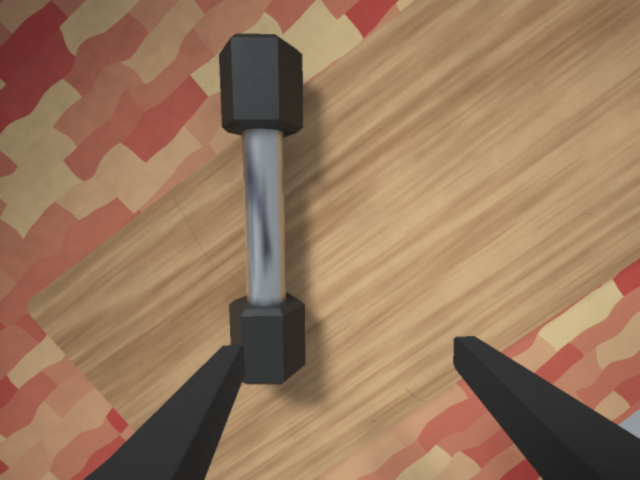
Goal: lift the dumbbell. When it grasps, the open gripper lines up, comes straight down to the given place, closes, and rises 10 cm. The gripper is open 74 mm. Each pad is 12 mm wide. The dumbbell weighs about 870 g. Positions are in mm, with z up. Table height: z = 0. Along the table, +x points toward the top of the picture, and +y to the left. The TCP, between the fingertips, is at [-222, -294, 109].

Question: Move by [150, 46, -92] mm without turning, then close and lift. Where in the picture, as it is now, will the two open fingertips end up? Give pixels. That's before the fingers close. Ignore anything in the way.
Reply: [189, 30] and [320, 26]

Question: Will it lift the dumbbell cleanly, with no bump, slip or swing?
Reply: No
